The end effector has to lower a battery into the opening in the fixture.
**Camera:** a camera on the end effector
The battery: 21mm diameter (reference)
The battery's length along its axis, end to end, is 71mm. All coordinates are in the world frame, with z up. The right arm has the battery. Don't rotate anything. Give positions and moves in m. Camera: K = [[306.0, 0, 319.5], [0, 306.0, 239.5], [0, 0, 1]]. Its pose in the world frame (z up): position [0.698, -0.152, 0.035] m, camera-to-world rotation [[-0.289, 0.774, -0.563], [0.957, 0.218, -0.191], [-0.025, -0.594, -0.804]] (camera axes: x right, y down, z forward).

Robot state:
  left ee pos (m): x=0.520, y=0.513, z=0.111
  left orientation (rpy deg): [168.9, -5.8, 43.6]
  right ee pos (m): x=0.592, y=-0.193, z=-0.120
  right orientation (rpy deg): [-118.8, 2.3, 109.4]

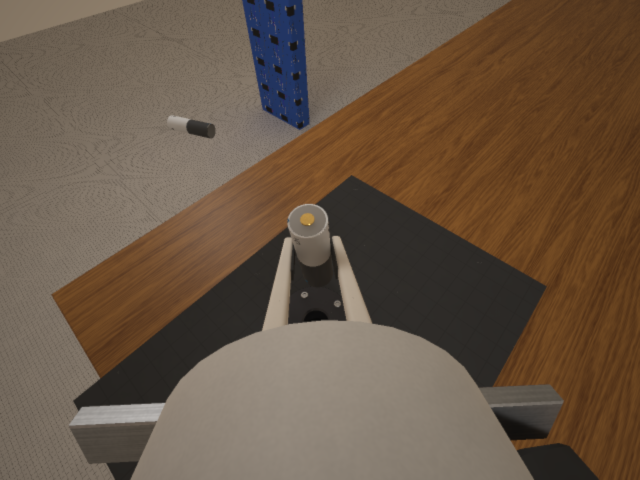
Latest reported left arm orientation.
[168.9, -5.8, 43.6]
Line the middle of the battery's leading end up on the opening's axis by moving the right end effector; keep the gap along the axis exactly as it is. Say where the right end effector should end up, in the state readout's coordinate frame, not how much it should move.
x=0.603, y=-0.194, z=-0.120
